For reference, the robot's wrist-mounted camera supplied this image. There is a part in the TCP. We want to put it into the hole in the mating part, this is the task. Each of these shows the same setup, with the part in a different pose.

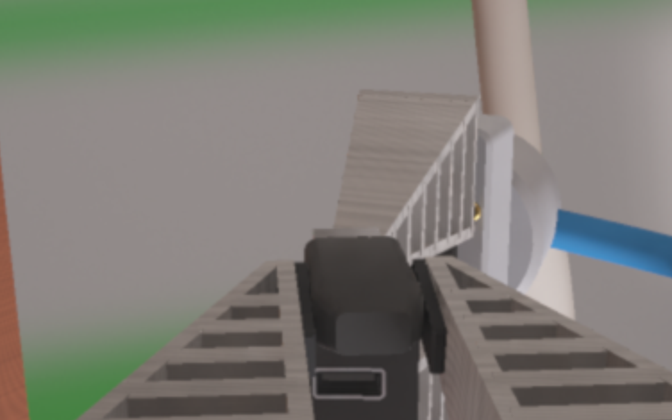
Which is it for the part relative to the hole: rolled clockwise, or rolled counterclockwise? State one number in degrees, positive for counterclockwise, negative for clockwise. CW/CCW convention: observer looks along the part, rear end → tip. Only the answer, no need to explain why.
1

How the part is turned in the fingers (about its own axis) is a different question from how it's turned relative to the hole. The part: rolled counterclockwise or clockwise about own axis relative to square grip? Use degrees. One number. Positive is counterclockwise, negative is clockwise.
0

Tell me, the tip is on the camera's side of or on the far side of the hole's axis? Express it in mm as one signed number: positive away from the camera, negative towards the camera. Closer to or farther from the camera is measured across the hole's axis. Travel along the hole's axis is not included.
-27

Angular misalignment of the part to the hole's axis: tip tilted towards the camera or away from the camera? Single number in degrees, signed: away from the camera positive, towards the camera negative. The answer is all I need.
-3
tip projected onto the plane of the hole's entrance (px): (344, 238)

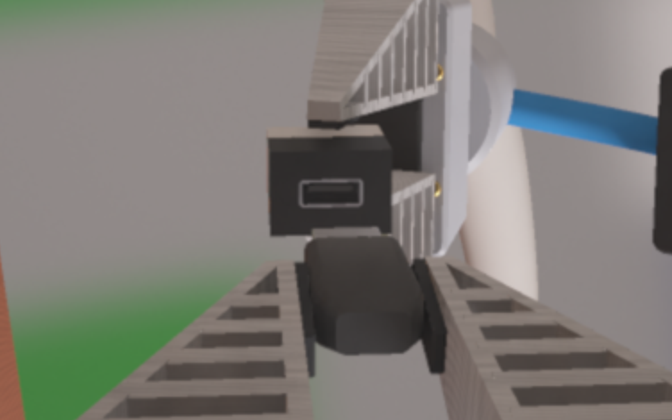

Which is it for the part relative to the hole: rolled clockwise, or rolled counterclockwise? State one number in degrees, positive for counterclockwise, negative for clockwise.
0

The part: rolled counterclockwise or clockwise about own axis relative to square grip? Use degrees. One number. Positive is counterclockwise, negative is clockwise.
0

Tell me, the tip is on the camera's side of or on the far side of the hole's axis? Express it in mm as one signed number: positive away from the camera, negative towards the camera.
0

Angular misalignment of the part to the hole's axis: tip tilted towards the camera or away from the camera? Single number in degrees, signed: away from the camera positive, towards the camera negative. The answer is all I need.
0
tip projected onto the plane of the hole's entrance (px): (331, 193)
